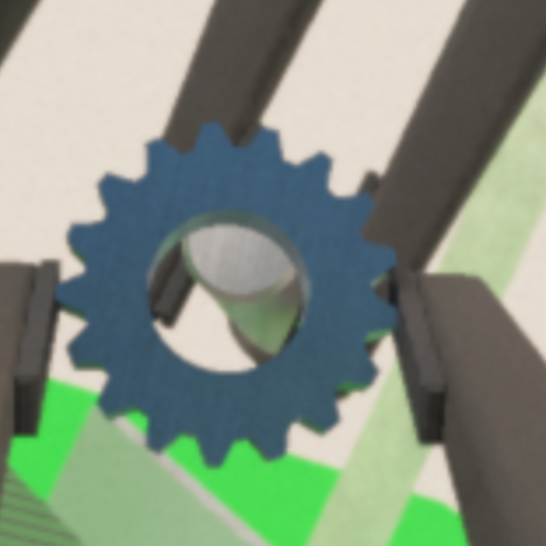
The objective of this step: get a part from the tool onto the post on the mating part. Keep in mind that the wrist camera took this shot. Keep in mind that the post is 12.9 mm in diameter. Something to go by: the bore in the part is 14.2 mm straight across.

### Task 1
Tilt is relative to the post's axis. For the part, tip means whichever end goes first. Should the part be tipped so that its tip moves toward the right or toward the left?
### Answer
Its tip should move toward the right.

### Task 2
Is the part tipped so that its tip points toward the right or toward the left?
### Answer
Its tip points toward the left.

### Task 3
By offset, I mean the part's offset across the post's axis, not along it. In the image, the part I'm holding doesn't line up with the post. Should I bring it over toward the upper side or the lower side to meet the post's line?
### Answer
upper

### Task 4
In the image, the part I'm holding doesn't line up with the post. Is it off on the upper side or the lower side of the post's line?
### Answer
lower

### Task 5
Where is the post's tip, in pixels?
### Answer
(242, 240)

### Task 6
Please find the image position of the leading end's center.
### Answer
(225, 301)

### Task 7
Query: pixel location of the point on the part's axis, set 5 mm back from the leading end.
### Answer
(227, 294)

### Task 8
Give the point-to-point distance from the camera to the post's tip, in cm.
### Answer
19.1 cm

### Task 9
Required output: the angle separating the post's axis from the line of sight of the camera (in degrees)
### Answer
11°

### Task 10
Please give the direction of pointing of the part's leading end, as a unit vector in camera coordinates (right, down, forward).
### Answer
[-0.06, 0.25, 0.97]

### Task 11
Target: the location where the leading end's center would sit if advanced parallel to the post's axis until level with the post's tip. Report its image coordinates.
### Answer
(247, 326)

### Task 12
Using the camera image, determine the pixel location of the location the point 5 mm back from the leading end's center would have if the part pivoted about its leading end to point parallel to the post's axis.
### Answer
(219, 294)

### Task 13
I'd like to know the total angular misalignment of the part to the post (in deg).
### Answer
8°
